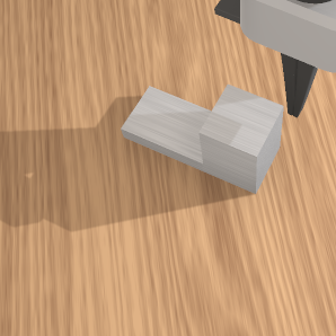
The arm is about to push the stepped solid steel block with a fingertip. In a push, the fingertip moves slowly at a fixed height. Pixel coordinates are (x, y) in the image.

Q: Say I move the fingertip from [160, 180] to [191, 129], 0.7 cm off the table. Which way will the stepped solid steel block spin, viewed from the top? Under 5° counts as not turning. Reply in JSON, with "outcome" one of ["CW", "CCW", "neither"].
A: {"outcome": "CW"}
